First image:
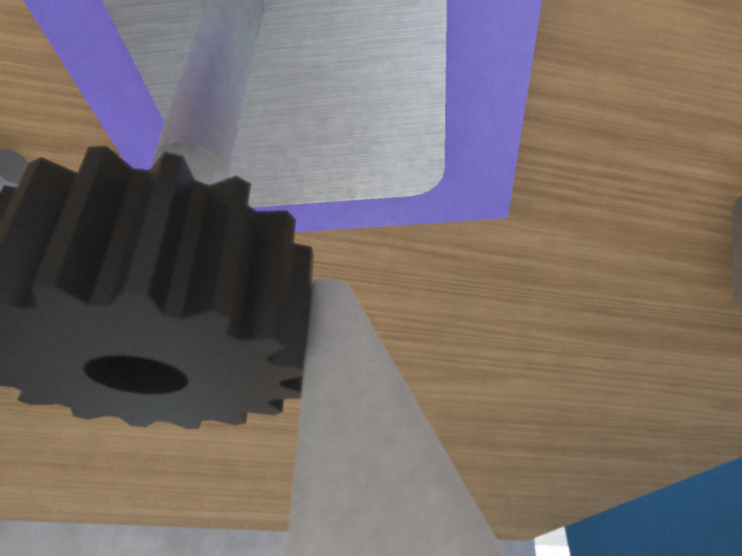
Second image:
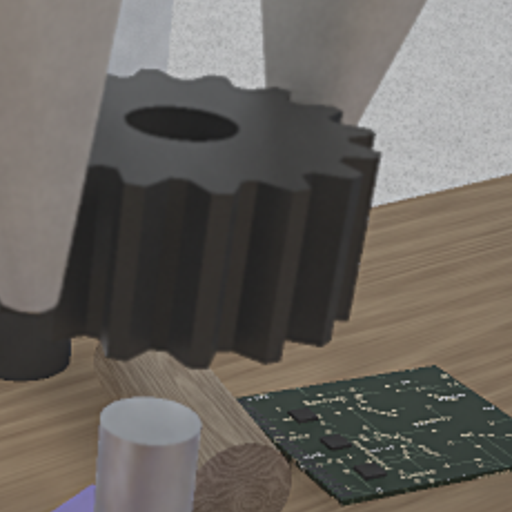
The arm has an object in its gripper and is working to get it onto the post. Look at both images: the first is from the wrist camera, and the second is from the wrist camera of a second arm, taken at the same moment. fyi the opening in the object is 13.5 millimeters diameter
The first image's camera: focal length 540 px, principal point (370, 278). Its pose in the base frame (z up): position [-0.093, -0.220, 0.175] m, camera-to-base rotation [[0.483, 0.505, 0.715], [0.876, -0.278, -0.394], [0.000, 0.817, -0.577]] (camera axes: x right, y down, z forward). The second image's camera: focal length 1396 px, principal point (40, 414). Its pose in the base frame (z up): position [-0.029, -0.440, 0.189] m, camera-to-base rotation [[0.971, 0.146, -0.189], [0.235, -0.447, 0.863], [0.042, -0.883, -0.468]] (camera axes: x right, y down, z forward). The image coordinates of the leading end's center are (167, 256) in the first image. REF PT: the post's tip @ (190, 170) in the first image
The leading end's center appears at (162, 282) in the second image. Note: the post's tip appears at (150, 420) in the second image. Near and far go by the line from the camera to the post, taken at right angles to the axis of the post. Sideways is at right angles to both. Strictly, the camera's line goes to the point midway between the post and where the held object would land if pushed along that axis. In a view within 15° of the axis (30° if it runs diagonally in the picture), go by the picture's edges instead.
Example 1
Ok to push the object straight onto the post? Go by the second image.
Yes. It's lined up and straight, so slide it straight on.
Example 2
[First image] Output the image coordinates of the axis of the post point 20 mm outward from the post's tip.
(166, 260)
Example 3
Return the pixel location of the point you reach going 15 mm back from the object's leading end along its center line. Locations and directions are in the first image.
(145, 342)
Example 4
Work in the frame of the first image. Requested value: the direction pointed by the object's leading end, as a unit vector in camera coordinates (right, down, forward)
[0.00, -0.84, 0.55]
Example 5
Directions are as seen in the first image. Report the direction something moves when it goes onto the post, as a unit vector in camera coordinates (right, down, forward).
[0.00, -0.82, 0.58]
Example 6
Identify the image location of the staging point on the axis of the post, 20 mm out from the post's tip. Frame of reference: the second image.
(163, 277)
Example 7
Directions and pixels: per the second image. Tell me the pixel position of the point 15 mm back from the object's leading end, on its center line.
(176, 166)
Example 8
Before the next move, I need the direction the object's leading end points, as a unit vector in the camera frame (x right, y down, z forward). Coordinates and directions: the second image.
[-0.07, 0.87, 0.49]
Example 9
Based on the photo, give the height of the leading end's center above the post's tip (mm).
19.2
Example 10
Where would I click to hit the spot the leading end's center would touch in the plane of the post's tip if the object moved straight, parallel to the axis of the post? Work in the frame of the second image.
(149, 420)
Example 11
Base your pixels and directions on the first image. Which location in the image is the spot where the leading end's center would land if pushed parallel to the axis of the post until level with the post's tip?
(190, 170)
